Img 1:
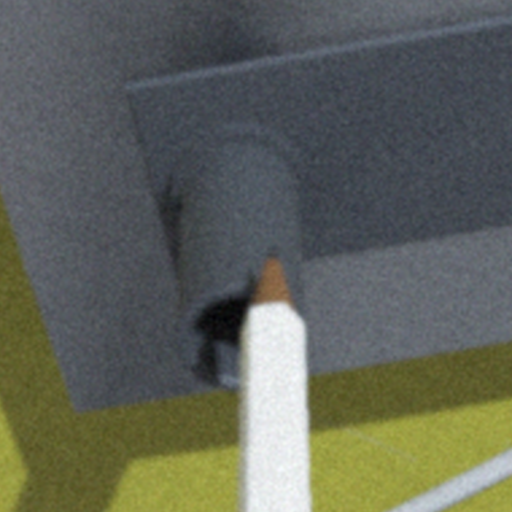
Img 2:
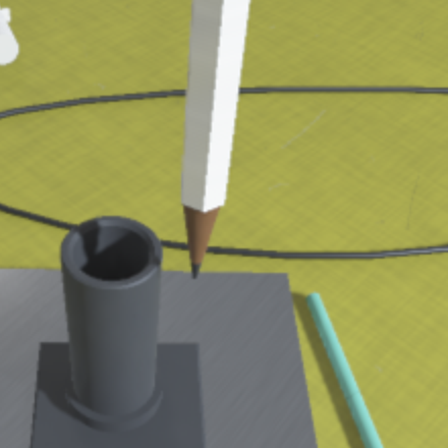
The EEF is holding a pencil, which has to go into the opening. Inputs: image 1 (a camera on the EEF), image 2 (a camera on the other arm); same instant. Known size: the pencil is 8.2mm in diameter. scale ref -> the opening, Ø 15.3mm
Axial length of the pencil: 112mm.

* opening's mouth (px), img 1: (241, 341)
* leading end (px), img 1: (272, 247)
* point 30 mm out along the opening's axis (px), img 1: (243, 471)
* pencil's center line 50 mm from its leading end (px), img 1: (272, 483)
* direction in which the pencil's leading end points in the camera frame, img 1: [-0.01, -0.53, 0.85]
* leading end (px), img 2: (194, 277)
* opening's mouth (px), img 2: (111, 249)
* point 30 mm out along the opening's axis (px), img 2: (108, 115)
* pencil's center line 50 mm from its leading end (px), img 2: (219, 11)
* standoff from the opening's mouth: 0.1 cm
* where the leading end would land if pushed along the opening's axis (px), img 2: (194, 280)
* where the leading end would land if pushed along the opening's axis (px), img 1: (272, 245)
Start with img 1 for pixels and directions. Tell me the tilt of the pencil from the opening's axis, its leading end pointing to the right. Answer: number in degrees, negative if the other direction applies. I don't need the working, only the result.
1.3
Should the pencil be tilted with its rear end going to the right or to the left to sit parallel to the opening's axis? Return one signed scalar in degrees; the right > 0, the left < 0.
1.3
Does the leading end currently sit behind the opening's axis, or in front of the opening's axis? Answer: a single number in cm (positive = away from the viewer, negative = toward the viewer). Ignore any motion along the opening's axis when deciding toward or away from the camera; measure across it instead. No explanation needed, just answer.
-1.7
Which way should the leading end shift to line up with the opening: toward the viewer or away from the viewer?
away
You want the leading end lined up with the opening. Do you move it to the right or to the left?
left
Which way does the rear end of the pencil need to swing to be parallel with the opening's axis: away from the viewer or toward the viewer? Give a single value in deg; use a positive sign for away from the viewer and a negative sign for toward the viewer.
-1.2
